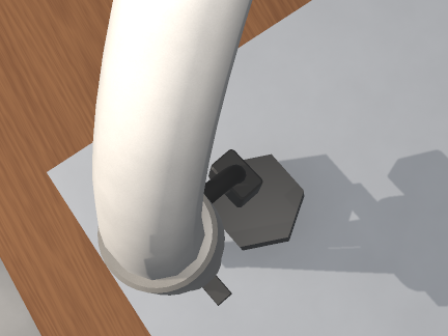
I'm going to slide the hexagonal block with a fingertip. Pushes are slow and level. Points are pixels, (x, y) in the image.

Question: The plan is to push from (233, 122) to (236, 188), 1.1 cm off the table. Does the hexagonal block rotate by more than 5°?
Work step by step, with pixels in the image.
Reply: In the image, it goes mostly down.
The center of mass is at (256, 203).
The push's line passes left of the center of mass.
Pushing down, left of the center of mass, turns it counterclockwise.
Answer: Yes
